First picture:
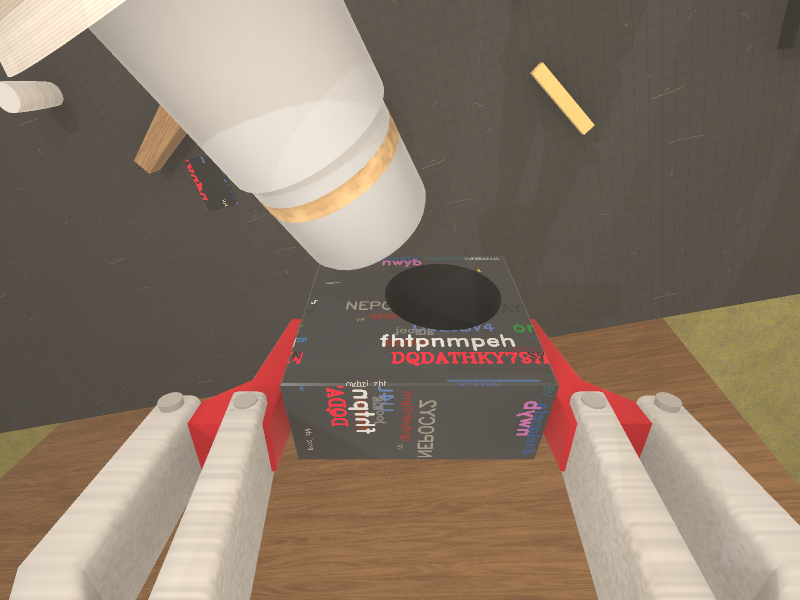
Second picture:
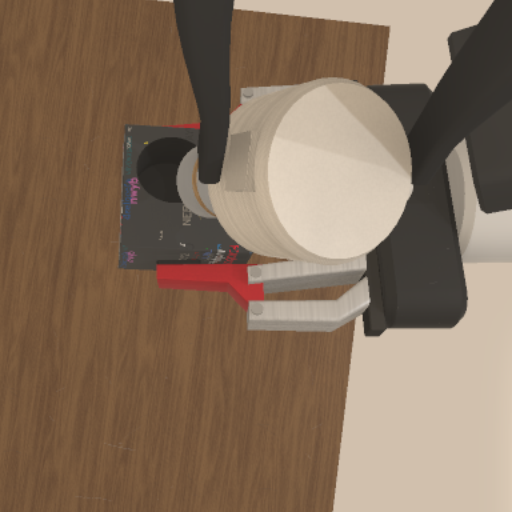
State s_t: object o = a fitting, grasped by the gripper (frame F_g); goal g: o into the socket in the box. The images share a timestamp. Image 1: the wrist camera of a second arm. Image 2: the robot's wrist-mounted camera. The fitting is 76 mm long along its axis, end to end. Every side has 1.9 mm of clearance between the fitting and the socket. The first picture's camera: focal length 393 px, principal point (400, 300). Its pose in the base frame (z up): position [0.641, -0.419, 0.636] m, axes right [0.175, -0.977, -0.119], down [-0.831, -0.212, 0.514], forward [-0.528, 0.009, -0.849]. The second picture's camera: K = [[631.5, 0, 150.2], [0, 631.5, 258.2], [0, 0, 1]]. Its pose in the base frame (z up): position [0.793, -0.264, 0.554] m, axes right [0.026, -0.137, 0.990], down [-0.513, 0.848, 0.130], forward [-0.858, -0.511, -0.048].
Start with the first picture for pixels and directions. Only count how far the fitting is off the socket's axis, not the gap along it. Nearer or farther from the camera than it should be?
nearer
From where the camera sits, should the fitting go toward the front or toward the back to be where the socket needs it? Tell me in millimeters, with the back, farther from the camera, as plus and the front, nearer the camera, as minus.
+11 mm
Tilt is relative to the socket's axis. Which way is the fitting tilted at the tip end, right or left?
Right
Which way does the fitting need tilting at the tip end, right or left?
Left
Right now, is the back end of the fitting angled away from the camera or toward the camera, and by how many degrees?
Toward the camera, 20 degrees
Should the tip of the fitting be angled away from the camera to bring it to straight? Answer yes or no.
no
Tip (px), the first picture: (366, 219)
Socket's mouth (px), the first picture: (442, 293)
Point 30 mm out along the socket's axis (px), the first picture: (451, 181)
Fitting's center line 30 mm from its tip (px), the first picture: (272, 82)
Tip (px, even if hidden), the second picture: (208, 180)
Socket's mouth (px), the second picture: (173, 169)
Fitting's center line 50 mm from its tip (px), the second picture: (285, 175)
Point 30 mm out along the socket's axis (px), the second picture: (182, 129)
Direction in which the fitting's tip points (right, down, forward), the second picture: [-0.36, -0.08, 0.93]
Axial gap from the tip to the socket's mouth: 25 mm
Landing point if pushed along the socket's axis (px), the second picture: (198, 210)
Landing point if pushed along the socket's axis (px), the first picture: (372, 317)
